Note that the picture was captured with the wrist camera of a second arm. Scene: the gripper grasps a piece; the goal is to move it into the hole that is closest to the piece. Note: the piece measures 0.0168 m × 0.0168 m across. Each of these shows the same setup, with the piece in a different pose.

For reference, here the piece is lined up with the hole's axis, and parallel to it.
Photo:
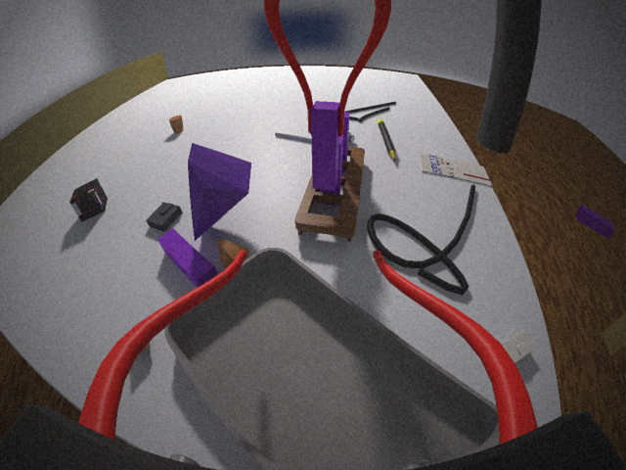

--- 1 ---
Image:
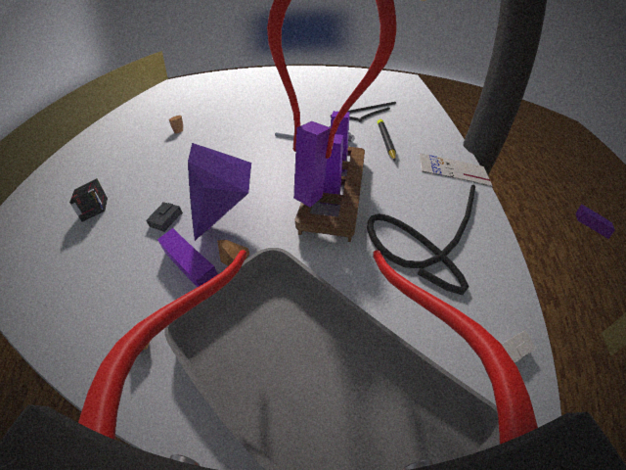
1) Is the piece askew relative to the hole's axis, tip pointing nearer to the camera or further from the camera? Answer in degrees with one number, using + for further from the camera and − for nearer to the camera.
+1

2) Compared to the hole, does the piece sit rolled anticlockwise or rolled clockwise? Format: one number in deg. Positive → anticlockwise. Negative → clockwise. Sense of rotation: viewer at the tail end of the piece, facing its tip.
-24
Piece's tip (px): (307, 197)
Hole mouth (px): (325, 205)
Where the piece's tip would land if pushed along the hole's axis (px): (308, 202)
